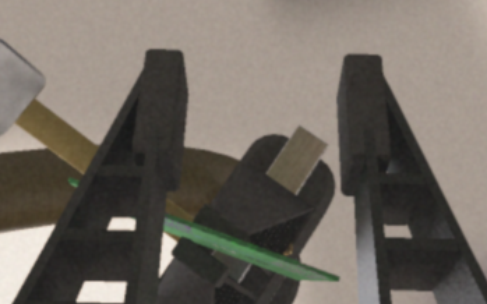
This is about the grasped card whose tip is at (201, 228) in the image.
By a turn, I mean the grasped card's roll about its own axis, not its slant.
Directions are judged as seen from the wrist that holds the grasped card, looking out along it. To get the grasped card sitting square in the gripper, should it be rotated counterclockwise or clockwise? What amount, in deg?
Counterclockwise, 16 degrees
